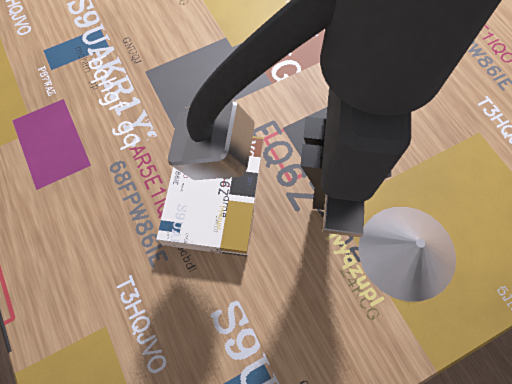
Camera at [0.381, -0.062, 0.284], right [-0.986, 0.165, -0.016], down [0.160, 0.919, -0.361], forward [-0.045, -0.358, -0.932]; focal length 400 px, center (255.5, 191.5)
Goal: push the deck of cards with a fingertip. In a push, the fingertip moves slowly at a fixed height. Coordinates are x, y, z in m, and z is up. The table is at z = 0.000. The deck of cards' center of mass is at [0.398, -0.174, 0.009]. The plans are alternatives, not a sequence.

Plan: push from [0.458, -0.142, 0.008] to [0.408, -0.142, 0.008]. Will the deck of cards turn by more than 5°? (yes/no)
yes

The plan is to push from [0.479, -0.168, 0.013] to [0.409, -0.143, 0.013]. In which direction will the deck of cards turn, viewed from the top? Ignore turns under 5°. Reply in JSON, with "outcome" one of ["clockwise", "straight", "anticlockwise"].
{"outcome": "anticlockwise"}

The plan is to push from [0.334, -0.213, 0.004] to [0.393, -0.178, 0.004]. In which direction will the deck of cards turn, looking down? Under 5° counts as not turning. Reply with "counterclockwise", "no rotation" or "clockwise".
counterclockwise

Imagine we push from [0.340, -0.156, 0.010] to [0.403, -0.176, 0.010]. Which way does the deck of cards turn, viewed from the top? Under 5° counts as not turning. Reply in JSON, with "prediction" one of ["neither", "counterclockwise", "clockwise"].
{"prediction": "neither"}

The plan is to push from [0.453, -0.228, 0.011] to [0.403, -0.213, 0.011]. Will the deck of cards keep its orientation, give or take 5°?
No.

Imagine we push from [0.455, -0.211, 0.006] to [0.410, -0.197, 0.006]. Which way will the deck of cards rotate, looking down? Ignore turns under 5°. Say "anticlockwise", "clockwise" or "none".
clockwise

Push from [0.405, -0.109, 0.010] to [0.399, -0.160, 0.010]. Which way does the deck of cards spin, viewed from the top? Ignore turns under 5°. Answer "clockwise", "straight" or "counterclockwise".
straight

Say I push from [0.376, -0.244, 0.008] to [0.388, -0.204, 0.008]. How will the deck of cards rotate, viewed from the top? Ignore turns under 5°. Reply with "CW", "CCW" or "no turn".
no turn

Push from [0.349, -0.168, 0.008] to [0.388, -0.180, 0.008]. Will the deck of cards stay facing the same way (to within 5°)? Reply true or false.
false

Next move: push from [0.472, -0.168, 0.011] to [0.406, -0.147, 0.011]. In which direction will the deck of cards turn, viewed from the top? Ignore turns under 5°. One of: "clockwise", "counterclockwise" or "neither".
counterclockwise
